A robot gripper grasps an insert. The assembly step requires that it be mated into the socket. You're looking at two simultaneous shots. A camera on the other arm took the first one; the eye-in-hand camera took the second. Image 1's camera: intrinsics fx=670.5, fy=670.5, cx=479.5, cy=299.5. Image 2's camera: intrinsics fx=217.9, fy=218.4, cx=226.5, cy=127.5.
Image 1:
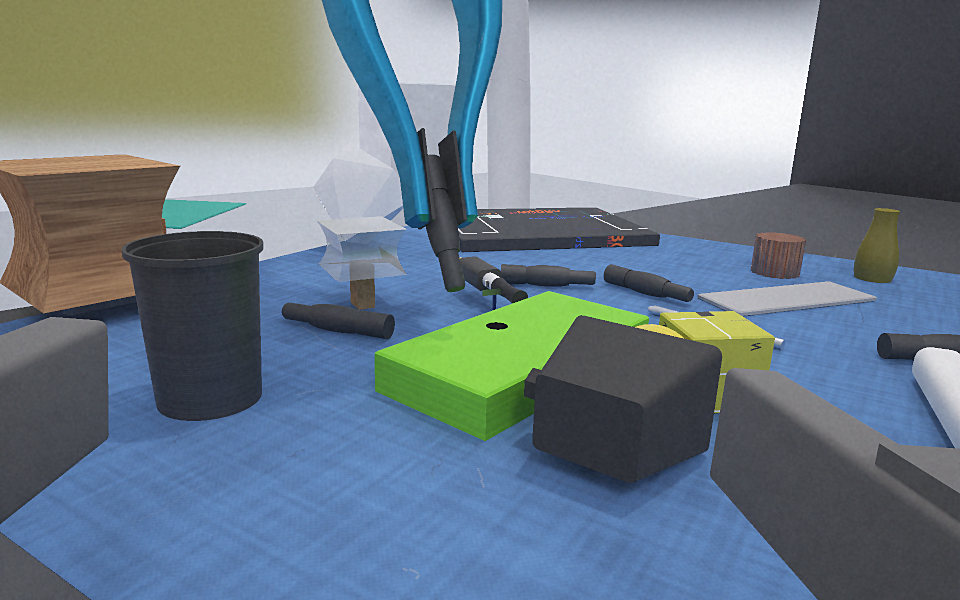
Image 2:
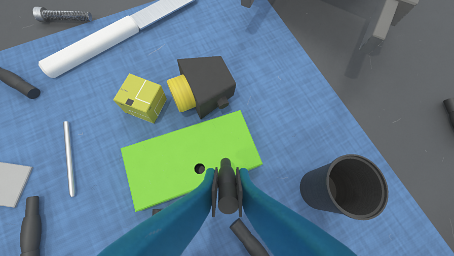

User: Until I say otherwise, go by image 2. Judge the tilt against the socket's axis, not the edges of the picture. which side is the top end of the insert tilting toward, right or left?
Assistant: left
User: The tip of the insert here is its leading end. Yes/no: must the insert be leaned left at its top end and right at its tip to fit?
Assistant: no
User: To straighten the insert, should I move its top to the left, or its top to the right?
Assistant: Top to the right
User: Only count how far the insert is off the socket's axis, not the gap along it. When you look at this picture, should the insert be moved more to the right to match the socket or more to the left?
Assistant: left
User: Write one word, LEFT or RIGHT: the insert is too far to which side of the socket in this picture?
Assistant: RIGHT
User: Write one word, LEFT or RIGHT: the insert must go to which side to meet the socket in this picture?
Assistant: LEFT
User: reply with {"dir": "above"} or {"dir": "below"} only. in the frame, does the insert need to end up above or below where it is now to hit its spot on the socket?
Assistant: {"dir": "below"}
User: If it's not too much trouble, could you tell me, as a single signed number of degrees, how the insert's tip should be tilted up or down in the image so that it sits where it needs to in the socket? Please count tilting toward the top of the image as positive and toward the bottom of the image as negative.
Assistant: -34°
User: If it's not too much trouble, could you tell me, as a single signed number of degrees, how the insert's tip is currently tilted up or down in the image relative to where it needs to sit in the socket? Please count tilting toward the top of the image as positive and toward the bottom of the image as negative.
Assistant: +34°
